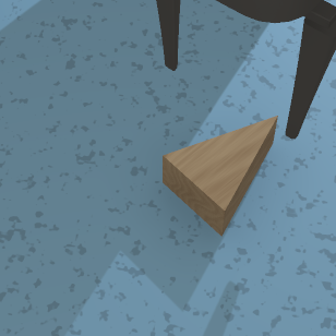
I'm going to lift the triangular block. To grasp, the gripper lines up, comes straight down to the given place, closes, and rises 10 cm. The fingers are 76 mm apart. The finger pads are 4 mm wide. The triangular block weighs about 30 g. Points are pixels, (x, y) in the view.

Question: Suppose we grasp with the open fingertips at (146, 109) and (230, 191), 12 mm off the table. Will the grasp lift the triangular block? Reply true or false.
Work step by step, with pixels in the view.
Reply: Way in: a finger hits the triangular block at (230, 177).
Answer: false
